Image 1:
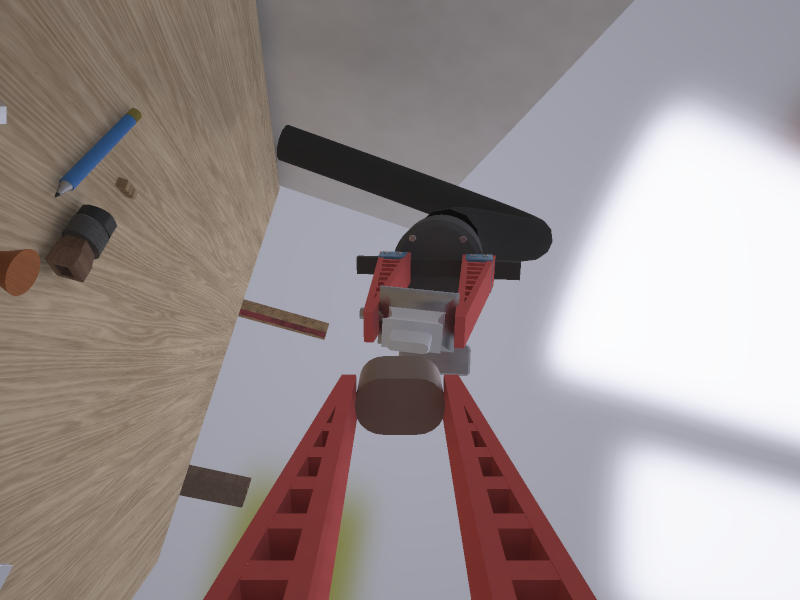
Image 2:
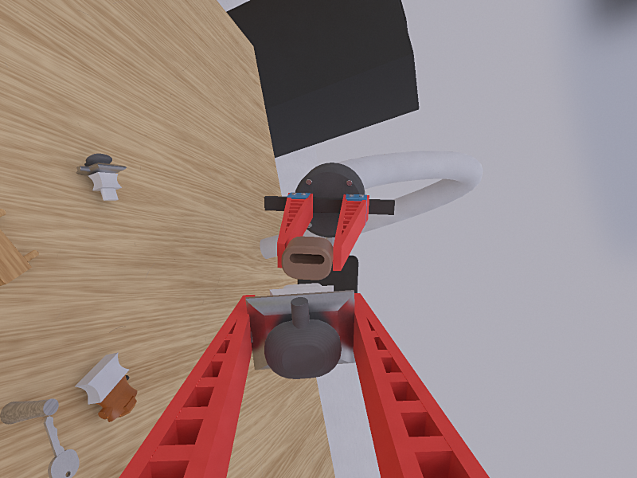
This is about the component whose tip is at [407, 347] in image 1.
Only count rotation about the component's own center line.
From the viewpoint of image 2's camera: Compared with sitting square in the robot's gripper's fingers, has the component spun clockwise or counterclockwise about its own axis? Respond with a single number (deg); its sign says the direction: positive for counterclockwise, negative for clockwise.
3.2
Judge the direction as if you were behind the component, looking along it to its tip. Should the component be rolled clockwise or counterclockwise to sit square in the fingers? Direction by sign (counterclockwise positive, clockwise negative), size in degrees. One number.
-3.2
